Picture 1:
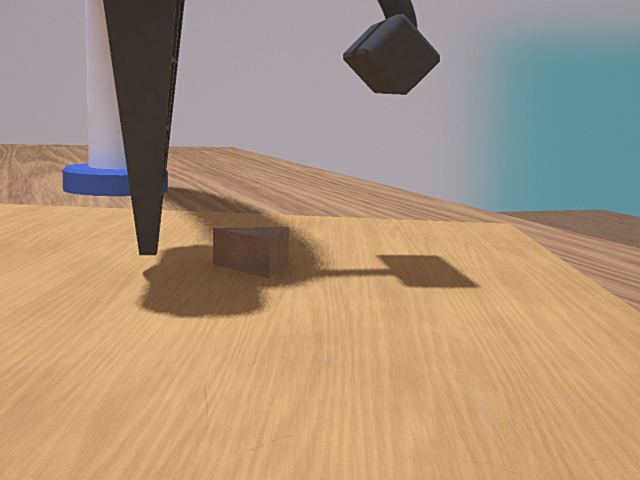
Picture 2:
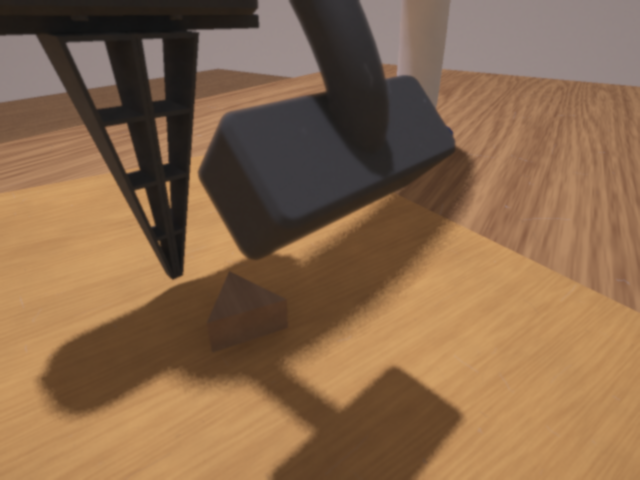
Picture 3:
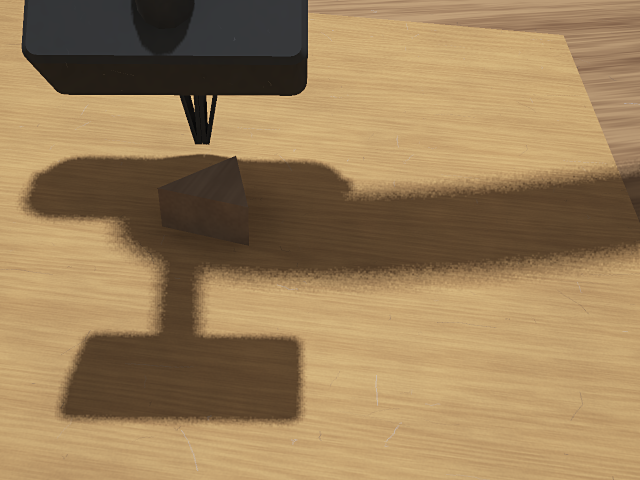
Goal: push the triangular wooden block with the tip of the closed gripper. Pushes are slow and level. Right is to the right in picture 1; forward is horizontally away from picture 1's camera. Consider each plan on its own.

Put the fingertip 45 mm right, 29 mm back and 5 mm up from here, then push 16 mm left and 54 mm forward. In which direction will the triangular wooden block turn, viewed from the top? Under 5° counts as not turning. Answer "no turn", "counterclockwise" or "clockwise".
clockwise

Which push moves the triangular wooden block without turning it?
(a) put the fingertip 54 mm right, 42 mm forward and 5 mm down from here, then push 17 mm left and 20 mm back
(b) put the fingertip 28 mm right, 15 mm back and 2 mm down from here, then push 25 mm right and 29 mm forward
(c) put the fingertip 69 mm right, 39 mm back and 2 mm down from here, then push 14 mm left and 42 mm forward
(c)

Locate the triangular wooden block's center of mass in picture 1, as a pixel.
[257, 249]

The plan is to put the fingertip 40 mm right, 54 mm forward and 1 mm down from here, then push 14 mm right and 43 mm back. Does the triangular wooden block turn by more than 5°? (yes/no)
yes

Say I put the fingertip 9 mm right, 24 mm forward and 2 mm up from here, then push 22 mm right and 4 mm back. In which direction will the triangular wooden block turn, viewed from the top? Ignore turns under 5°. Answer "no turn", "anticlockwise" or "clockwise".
no turn

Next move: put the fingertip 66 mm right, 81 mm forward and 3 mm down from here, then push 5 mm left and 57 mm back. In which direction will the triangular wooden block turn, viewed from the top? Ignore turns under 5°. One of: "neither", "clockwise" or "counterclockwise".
clockwise

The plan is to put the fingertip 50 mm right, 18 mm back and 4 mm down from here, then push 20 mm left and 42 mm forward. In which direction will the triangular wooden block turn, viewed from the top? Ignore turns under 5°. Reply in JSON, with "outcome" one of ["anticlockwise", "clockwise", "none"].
{"outcome": "clockwise"}

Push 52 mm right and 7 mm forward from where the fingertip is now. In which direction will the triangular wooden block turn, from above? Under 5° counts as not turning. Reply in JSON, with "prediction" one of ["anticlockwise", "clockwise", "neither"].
{"prediction": "anticlockwise"}

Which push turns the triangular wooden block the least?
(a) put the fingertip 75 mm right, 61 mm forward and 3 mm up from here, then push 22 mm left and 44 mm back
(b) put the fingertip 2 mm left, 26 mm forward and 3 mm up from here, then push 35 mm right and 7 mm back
(b)

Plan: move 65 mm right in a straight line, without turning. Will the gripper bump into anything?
Yes

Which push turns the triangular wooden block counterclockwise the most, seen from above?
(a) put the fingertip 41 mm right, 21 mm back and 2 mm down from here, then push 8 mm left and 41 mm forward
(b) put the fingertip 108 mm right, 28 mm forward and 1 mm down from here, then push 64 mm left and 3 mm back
(b)

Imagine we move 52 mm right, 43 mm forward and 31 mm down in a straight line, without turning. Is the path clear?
No.
